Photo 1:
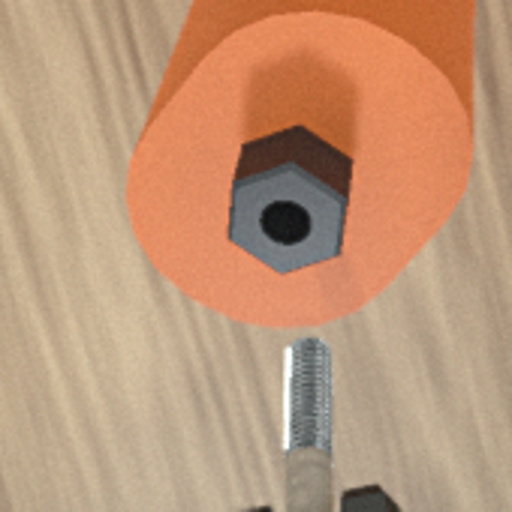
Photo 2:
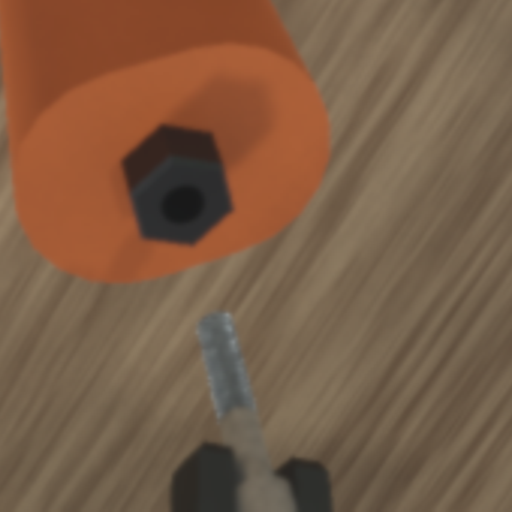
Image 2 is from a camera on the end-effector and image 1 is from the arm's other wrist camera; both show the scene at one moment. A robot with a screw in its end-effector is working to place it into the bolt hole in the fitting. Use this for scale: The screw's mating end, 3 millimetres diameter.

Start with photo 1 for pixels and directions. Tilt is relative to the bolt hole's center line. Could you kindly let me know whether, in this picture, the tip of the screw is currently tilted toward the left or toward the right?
The tip is tilted toward the left.

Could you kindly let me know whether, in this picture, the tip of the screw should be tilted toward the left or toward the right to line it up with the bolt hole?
The tip should be tilted toward the right.

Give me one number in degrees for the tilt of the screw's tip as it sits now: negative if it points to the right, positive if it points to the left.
+7°

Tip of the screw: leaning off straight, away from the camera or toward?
Toward

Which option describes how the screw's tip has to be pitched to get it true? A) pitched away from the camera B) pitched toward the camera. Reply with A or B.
A

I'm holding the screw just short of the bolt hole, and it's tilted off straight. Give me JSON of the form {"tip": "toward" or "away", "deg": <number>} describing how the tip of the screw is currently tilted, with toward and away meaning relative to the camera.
{"tip": "toward", "deg": 5}

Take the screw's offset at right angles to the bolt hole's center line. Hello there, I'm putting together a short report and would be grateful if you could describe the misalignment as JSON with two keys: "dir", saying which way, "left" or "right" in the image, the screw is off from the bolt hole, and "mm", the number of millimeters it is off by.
{"dir": "right", "mm": 3.2}

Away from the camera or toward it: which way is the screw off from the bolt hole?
away

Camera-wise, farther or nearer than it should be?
Farther

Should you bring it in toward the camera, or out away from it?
In toward the camera
